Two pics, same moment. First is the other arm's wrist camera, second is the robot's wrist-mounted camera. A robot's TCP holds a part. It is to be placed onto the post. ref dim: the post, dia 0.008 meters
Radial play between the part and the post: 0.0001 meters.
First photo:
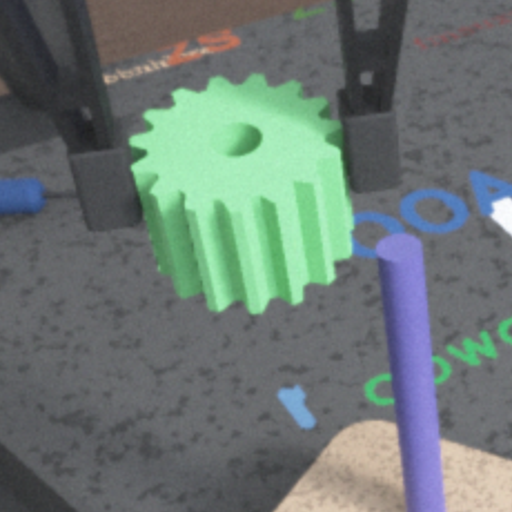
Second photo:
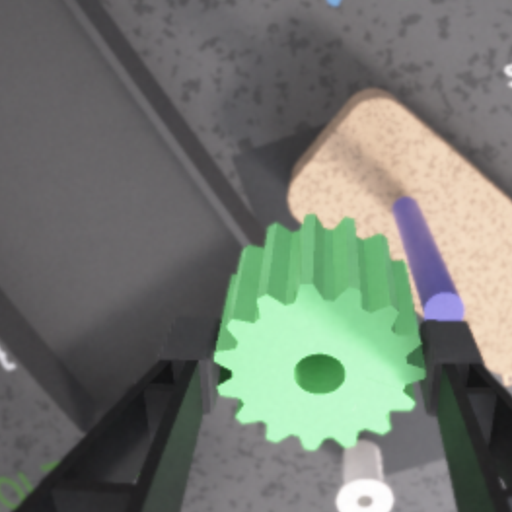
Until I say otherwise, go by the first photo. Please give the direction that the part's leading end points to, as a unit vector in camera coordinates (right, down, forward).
[-0.05, 0.70, 0.72]

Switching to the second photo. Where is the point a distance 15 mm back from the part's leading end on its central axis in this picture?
[320, 343]

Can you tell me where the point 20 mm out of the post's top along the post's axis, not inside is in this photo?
[462, 361]

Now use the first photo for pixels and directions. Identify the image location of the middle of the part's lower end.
[256, 241]

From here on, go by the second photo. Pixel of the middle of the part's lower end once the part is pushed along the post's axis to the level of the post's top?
[320, 289]

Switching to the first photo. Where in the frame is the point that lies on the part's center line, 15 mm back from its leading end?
[243, 177]

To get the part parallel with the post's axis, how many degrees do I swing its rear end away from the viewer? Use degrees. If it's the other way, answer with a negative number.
+9

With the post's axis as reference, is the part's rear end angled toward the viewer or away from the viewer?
toward

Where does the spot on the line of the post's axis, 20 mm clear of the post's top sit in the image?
[388, 151]

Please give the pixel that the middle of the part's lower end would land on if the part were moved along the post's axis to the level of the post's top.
[258, 254]

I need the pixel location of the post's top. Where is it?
[398, 247]

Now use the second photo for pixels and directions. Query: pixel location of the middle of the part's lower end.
[320, 294]

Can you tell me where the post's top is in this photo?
[444, 311]

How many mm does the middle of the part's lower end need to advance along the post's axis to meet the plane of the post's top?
2.8 mm

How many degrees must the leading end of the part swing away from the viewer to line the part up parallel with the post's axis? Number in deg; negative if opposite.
+9

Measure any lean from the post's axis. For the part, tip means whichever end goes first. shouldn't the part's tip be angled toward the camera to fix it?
no

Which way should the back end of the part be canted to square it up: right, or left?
It should be canted right.
